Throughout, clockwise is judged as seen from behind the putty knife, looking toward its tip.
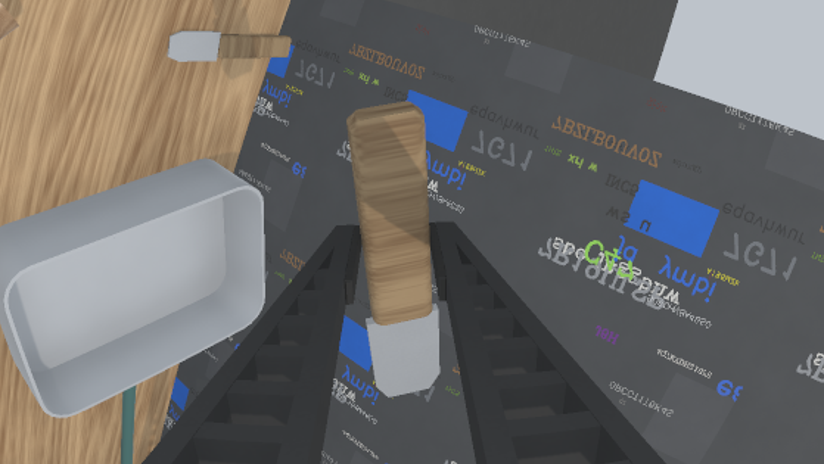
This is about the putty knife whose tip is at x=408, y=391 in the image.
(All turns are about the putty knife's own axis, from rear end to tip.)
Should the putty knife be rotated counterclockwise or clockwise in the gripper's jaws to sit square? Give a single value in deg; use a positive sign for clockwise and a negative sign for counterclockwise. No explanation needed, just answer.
12

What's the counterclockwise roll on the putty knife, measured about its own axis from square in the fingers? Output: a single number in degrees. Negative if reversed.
12
